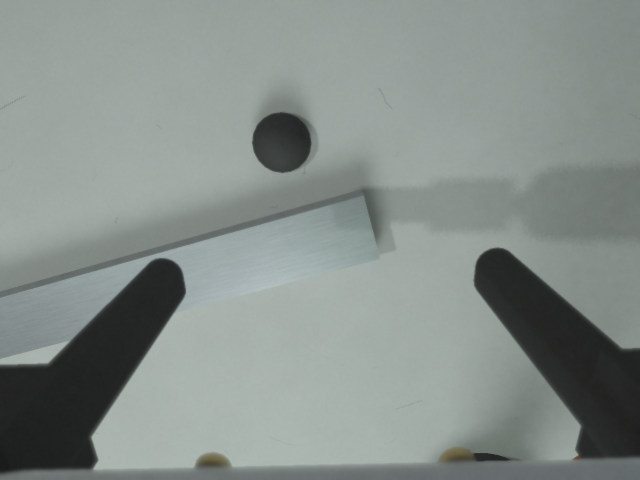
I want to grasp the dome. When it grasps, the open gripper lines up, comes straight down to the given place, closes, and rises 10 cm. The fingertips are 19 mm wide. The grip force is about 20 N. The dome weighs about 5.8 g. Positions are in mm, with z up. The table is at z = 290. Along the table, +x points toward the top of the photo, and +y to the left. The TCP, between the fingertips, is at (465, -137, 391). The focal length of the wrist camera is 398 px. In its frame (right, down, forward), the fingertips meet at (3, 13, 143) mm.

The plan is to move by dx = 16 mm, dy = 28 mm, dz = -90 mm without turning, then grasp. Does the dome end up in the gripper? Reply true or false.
false

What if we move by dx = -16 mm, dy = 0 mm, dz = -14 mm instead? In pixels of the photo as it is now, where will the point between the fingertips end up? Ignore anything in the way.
(327, 295)

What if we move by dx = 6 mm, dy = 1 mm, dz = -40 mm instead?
(325, 225)
